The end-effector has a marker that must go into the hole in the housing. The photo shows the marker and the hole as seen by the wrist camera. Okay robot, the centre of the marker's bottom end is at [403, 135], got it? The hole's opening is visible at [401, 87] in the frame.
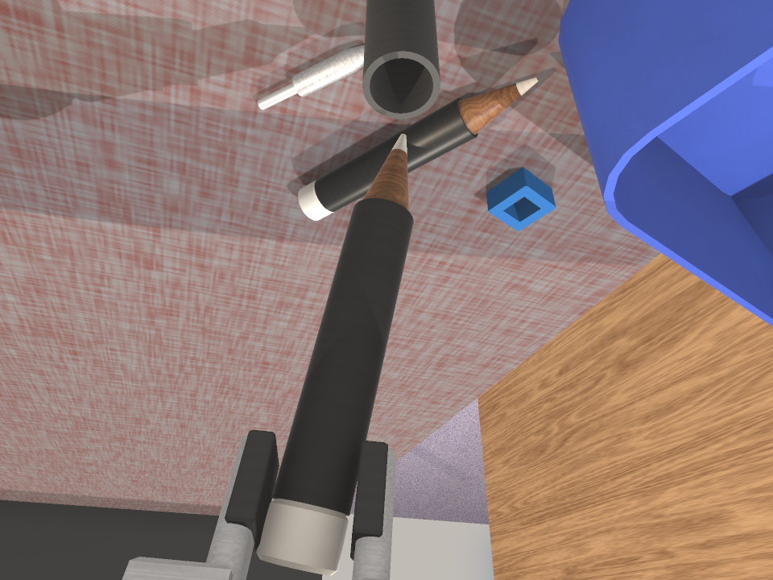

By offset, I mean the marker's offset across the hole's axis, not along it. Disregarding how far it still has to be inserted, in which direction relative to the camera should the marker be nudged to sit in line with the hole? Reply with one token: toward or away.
toward
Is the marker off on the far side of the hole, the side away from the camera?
Yes
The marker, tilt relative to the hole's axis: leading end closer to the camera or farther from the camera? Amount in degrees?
closer, 7°
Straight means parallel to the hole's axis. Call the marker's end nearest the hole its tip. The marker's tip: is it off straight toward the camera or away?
Toward, by 7°.
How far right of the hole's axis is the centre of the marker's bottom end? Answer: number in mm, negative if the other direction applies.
0.4
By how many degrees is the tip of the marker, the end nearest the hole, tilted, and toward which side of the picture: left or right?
11° to the right
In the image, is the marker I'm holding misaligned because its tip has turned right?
Yes
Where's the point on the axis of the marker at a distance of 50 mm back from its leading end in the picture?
[364, 293]
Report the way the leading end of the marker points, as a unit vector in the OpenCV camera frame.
[0.20, -0.88, 0.44]
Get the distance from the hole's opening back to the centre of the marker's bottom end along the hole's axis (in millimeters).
10.4 mm
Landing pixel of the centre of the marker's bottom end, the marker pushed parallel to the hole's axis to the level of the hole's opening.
[403, 111]
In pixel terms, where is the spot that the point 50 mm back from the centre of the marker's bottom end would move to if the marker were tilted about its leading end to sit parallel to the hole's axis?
[405, 284]
